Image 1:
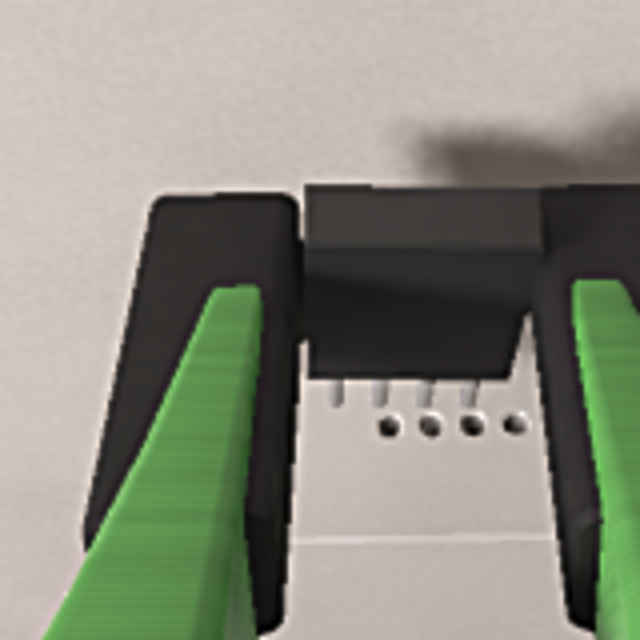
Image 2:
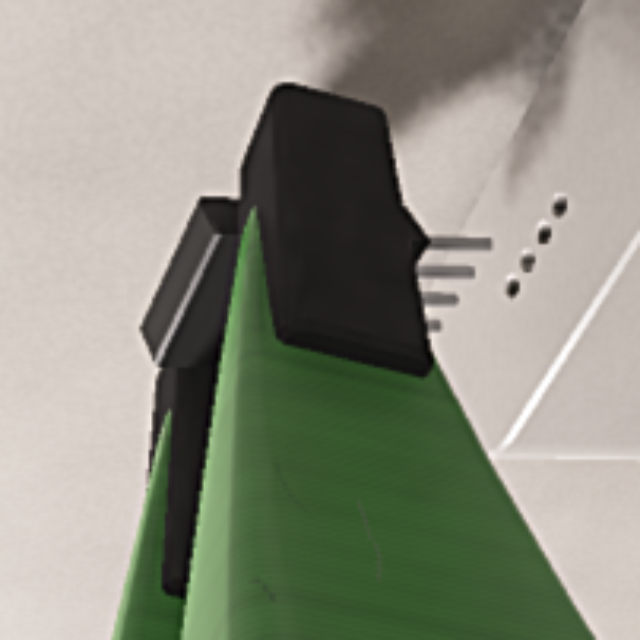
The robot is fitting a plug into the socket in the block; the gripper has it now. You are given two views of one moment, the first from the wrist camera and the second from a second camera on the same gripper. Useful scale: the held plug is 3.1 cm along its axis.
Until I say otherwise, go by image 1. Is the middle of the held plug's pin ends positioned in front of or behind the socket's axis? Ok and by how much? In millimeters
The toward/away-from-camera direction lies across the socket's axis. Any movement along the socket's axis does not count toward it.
In front, 1.7 mm
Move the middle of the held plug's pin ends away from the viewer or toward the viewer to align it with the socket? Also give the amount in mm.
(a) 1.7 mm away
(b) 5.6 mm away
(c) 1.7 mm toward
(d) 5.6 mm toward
a
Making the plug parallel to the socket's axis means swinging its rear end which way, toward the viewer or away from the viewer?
Away
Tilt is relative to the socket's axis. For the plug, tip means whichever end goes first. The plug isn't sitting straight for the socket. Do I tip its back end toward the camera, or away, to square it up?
Away
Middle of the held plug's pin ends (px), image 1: (401, 400)
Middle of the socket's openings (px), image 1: (452, 424)
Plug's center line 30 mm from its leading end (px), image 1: (422, 220)
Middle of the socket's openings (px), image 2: (535, 247)
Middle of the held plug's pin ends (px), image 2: (462, 286)
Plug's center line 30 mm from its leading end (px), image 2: (183, 283)
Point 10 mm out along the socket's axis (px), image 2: (445, 238)
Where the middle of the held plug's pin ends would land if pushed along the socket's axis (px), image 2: (524, 291)
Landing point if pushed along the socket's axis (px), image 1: (403, 443)
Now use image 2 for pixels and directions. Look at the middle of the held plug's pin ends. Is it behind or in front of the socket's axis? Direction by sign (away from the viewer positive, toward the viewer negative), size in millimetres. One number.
1.4
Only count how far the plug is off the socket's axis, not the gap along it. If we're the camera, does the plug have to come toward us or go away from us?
toward us
